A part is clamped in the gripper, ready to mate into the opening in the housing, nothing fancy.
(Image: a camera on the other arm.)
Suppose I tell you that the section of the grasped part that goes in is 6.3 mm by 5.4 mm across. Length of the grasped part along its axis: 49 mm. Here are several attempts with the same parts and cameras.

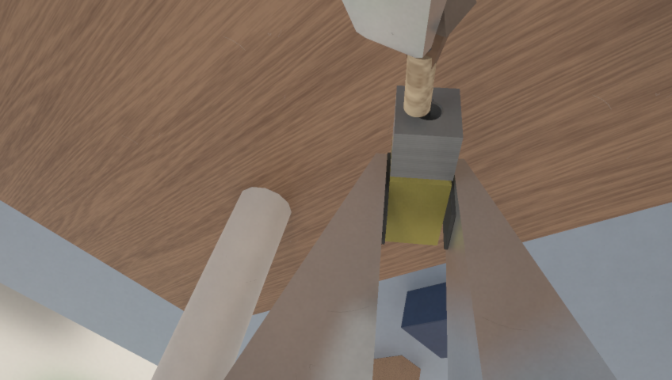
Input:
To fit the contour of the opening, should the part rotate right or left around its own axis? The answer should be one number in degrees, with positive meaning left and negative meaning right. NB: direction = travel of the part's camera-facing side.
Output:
-29
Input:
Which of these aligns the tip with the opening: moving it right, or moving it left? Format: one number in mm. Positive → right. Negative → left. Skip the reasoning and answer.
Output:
2.4
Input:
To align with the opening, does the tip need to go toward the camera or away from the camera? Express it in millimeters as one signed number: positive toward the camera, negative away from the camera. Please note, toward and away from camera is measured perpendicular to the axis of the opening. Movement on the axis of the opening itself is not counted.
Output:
-1.8
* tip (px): (416, 107)
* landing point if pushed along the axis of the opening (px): (416, 114)

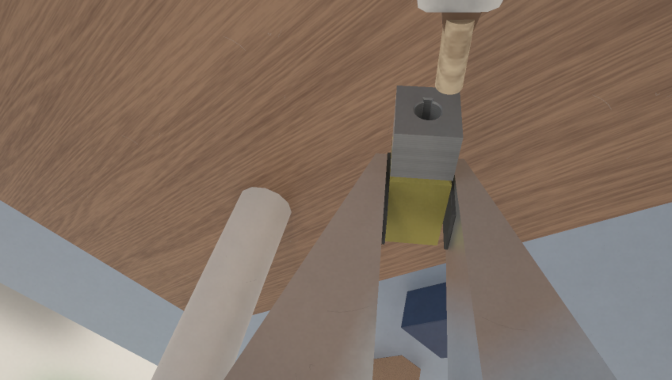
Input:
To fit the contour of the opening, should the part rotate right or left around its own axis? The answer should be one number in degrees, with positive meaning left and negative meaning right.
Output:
5
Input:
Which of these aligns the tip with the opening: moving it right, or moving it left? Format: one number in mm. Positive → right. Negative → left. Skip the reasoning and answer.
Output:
-3.2
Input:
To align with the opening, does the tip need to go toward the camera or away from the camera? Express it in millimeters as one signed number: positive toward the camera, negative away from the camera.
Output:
0.9
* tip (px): (448, 86)
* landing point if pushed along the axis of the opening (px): (444, 109)

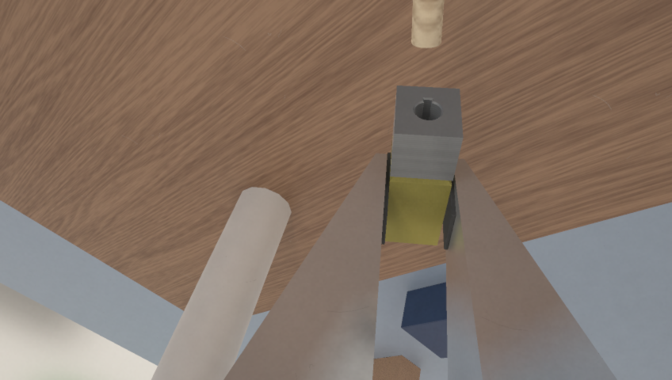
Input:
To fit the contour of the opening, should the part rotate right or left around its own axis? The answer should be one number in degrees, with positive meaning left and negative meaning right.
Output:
0
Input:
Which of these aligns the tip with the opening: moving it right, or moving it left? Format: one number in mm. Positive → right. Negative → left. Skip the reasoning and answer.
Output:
2.3
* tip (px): (426, 43)
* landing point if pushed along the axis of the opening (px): (417, 109)

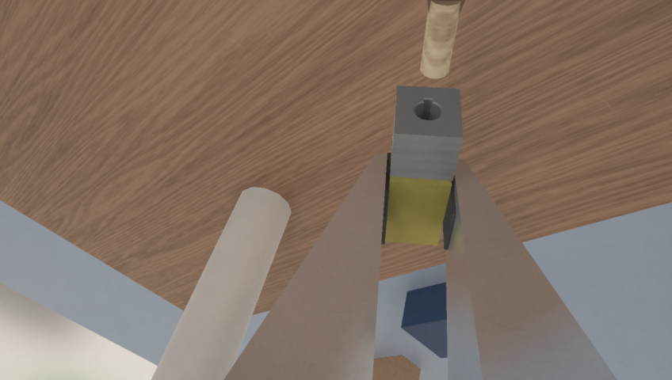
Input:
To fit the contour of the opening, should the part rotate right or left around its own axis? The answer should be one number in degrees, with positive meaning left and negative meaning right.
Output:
0
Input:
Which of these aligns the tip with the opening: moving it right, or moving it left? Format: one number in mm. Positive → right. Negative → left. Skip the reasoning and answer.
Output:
0.0
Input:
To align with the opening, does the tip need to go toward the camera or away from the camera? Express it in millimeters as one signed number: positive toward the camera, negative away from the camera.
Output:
0.0
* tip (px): (434, 70)
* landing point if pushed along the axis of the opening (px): (428, 110)

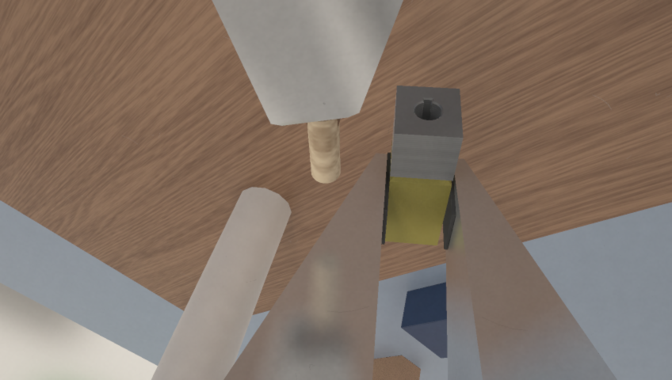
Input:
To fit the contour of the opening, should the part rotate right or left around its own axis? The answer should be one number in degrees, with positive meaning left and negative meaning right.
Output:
0
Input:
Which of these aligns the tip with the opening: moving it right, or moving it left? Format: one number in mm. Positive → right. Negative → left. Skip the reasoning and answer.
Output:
19.4
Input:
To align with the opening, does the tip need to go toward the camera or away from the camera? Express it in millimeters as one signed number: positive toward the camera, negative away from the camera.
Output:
-19.5
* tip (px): (325, 173)
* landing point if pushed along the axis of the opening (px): (325, 173)

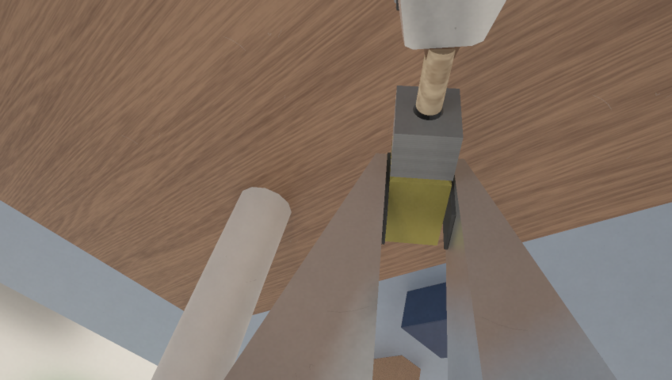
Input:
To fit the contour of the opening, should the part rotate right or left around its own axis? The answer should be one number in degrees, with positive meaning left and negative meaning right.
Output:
9
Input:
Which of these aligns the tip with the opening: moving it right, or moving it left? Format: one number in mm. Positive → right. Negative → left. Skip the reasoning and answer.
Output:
0.0
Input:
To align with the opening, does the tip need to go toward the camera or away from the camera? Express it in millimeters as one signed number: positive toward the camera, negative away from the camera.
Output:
-0.1
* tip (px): (428, 106)
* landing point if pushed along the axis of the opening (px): (428, 110)

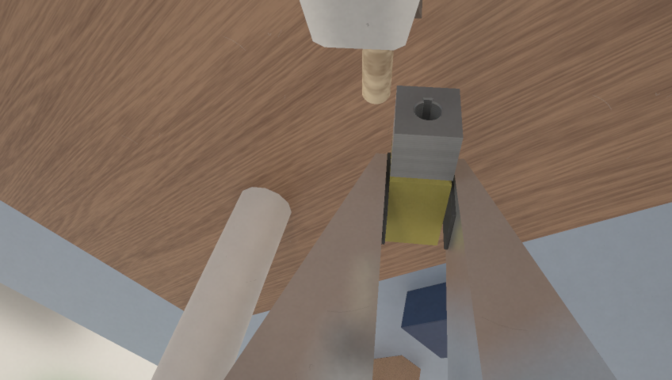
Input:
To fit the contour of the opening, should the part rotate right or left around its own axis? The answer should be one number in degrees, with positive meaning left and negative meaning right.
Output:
0
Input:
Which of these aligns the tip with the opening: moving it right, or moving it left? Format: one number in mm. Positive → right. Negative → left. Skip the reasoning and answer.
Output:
10.7
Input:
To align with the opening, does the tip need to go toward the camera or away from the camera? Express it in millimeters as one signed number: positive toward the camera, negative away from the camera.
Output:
-5.6
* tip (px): (376, 93)
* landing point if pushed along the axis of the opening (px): (374, 123)

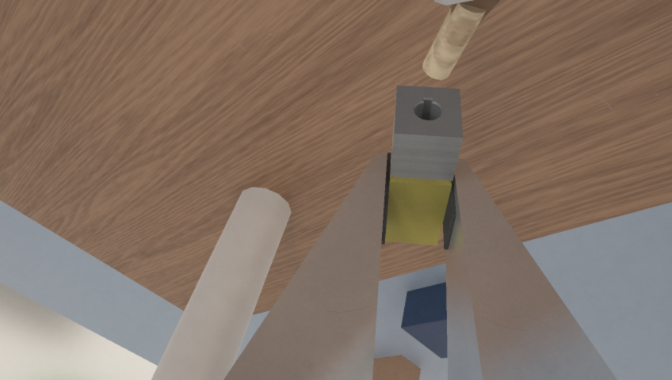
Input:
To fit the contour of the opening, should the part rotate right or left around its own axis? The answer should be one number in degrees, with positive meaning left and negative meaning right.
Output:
3
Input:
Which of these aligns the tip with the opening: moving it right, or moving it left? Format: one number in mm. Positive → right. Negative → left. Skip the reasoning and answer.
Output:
-0.2
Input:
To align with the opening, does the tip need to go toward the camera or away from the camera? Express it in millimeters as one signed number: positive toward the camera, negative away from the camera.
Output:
-2.1
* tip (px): (435, 69)
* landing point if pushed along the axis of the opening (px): (428, 117)
